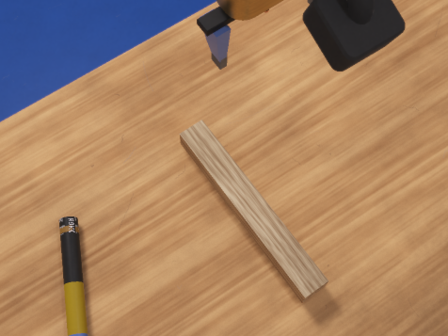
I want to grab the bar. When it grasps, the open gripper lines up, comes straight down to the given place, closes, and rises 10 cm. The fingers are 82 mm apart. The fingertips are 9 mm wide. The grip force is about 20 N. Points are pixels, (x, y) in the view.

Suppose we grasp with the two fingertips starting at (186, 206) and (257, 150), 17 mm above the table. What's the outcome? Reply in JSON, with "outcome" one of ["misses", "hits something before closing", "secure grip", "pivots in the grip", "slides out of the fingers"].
{"outcome": "secure grip"}
